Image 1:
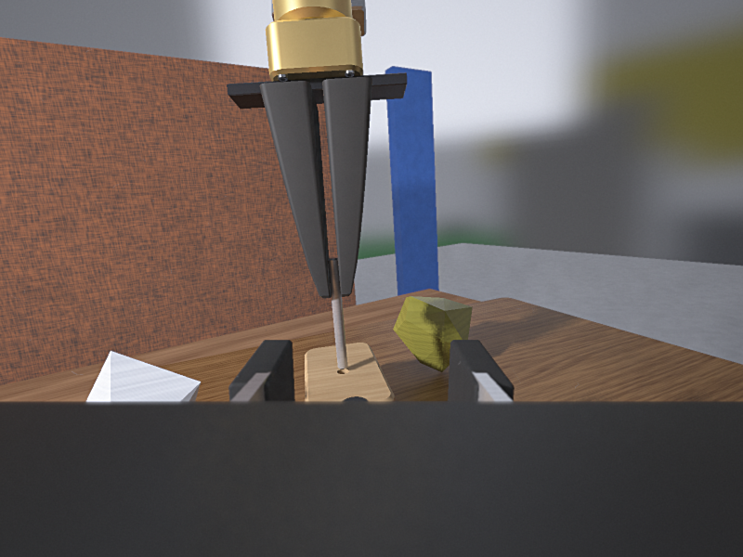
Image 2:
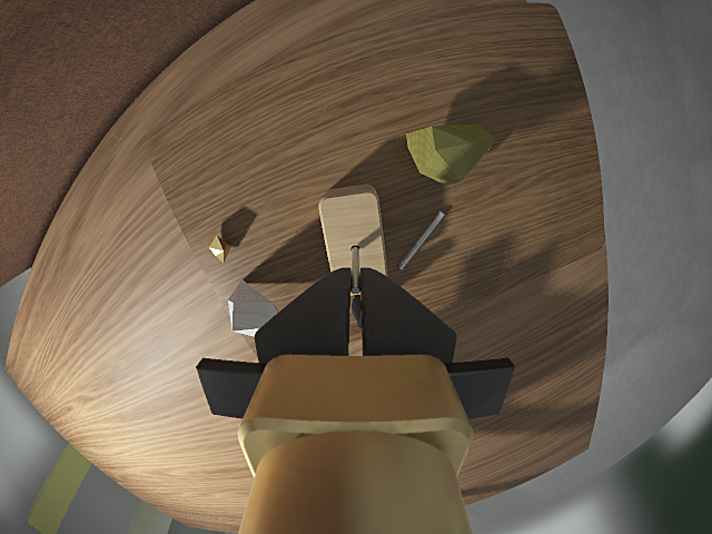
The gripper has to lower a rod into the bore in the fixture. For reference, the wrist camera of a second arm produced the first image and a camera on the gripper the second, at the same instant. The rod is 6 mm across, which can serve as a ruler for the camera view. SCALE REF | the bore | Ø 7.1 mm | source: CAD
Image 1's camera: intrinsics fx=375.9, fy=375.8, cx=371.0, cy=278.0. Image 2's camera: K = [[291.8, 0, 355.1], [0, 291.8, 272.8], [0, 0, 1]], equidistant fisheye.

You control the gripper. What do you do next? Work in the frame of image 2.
It's lined up and straight, so guide it straight in.
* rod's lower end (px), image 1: (342, 367)
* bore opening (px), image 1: (343, 371)
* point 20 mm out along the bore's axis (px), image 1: (340, 339)
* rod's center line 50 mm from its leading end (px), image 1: (335, 286)
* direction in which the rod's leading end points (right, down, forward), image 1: [0.07, 0.98, 0.20]
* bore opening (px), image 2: (355, 249)
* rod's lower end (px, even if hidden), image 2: (355, 250)
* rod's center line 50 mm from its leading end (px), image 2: (355, 278)
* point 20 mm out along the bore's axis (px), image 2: (355, 258)
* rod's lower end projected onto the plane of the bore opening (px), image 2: (355, 249)
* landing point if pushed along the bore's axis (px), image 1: (343, 371)
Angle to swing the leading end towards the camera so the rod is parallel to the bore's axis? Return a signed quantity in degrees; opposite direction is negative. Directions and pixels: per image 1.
0
